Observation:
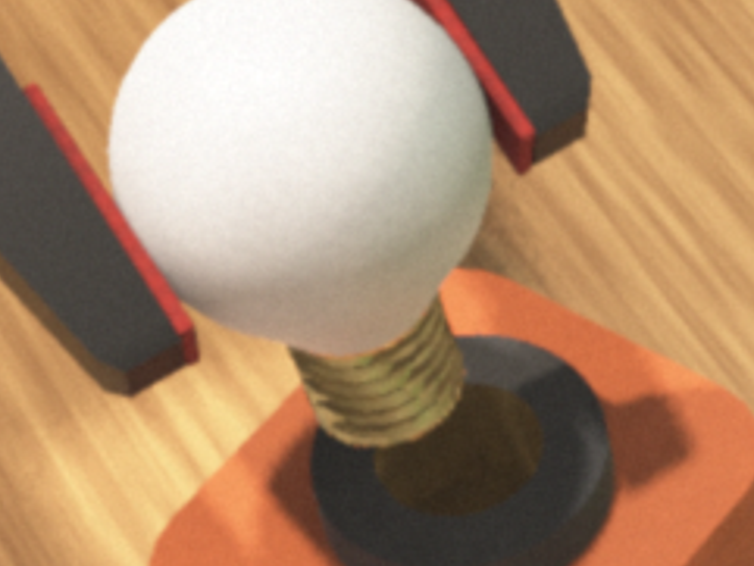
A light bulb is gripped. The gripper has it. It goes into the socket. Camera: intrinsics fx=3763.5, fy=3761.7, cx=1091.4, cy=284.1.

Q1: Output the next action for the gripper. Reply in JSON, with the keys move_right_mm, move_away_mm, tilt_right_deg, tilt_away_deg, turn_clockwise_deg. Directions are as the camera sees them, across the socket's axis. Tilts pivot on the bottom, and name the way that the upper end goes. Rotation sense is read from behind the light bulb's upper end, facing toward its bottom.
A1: {"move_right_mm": 4.7, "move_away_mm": -1.9, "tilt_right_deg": 4, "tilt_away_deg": 1, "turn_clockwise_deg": 0}
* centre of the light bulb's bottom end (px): (388, 386)
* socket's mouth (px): (459, 448)
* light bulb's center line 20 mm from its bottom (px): (336, 245)
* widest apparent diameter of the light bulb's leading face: 156 px
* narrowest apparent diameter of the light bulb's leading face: 120 px
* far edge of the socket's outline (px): (443, 385)
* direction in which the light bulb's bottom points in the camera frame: [0.07, 0.61, 0.79]
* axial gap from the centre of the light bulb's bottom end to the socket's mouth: 0.83 cm
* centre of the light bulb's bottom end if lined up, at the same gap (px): (445, 390)
